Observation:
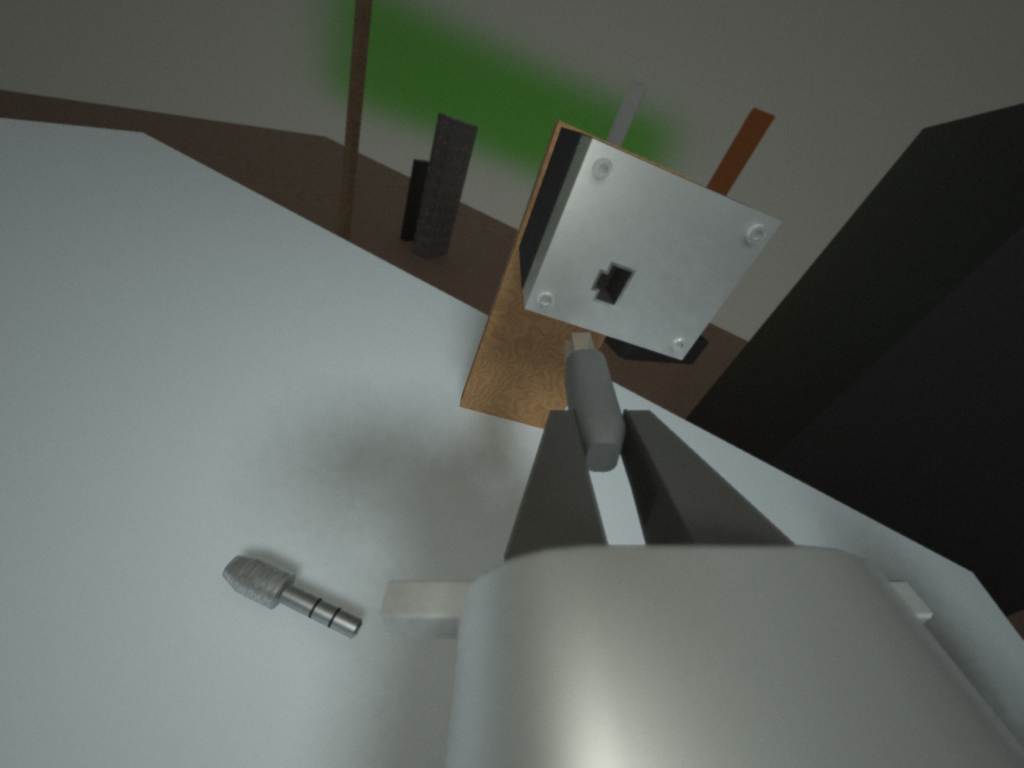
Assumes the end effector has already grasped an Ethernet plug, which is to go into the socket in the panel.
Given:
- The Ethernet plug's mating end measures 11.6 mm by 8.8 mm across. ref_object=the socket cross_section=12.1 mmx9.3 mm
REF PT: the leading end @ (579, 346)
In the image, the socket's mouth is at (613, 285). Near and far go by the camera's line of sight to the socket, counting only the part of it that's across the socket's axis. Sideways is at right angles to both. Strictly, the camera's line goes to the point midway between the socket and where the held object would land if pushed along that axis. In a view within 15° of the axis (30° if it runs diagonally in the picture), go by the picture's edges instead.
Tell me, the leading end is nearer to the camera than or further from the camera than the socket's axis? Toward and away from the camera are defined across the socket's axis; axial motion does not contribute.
Further
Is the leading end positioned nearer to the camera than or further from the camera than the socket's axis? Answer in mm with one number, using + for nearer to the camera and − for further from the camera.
-16.0
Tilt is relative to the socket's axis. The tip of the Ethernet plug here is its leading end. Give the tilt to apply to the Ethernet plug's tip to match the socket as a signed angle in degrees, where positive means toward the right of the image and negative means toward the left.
-3°
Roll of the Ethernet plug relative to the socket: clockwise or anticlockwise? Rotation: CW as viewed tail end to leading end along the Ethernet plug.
Anticlockwise
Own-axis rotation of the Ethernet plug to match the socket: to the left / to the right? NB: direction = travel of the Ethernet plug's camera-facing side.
Right
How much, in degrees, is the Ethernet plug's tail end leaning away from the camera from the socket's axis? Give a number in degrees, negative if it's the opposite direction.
1
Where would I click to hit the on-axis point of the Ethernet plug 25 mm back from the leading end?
(588, 388)
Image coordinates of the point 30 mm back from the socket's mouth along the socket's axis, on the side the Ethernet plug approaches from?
(638, 328)
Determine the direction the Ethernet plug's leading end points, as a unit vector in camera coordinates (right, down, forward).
[0.03, -0.61, 0.79]
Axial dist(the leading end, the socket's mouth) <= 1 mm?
Yes
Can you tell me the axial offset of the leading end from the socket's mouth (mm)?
0.4
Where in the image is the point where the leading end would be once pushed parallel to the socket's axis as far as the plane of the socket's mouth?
(578, 345)
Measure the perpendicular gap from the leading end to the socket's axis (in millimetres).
24.3
